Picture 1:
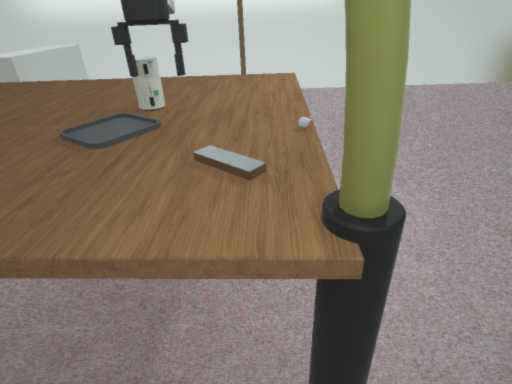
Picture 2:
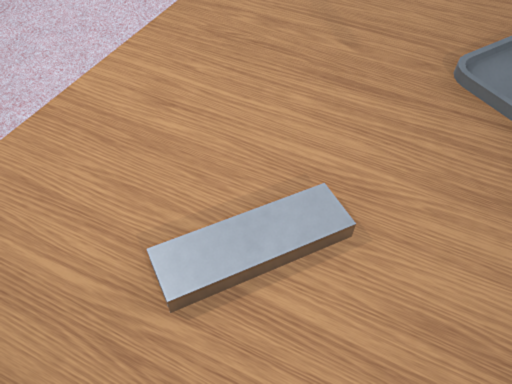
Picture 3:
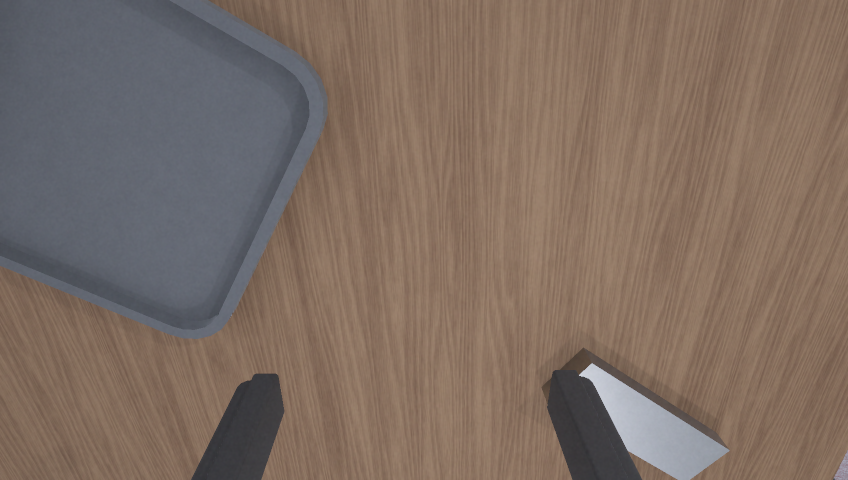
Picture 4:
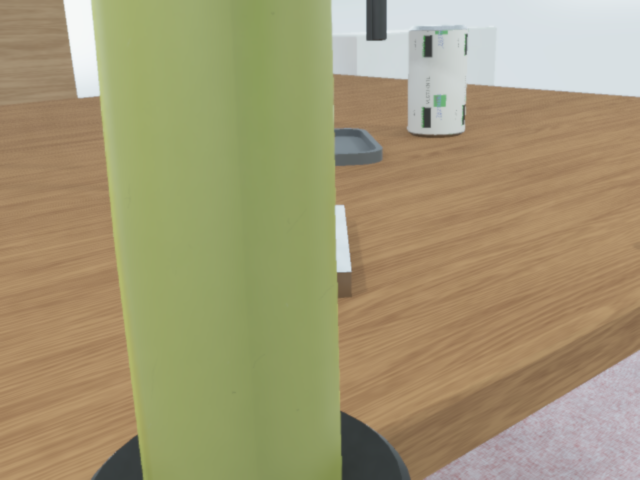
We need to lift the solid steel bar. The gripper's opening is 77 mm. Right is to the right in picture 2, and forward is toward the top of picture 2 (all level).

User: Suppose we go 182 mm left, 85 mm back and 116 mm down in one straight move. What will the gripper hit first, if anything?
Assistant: The solid steel bar
